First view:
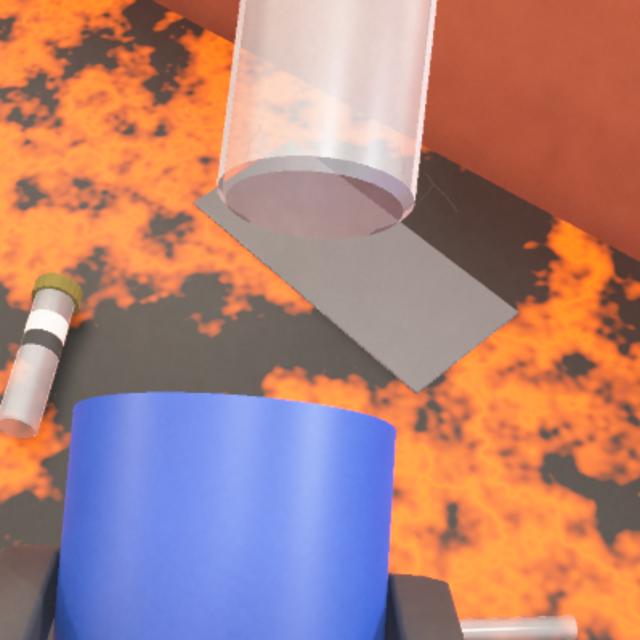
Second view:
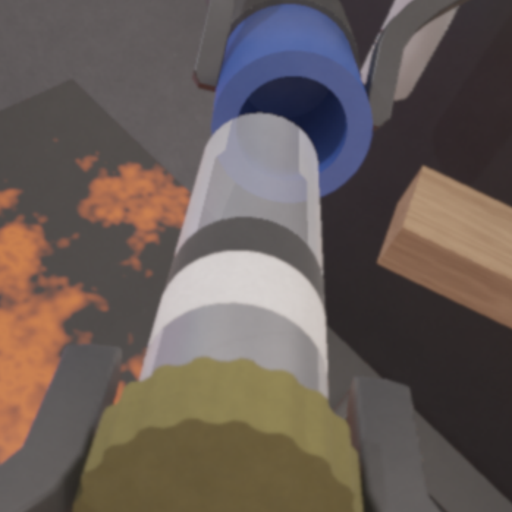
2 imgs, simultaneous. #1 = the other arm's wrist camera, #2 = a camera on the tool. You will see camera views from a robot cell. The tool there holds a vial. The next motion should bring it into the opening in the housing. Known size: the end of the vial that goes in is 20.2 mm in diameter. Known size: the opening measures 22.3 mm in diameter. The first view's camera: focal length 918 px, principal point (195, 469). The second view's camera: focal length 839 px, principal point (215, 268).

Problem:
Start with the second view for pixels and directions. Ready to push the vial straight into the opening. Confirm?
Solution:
Not yet. Swing the vial's back end 2 degrees to the right, pivoting on its tip. Move the vial 0.62 cm to the right and 0.21 cm further from the camera. Then push it straight in.
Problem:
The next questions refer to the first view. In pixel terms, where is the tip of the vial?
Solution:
(313, 207)
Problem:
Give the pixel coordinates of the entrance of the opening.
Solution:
(233, 422)
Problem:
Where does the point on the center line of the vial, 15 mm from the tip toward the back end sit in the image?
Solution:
(329, 68)
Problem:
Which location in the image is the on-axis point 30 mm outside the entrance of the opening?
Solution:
(254, 137)
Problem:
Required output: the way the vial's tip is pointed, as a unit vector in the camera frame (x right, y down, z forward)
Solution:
[-0.12, 0.99, -0.08]
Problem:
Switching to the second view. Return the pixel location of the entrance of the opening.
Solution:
(291, 130)
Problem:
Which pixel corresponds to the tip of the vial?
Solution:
(259, 167)
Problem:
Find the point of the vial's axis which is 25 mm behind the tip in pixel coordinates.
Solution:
(252, 229)
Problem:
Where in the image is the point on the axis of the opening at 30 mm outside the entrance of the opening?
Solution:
(297, 193)
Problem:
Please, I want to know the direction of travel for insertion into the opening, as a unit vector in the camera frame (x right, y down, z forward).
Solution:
[0.05, -0.50, 0.87]
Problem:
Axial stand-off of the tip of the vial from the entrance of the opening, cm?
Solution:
2.28 cm
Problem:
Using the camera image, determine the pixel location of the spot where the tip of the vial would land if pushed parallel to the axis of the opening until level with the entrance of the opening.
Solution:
(259, 122)
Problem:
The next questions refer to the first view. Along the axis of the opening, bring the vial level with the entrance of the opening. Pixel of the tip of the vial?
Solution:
(298, 427)
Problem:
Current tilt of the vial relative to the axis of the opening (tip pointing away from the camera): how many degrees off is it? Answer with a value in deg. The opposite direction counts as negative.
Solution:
1
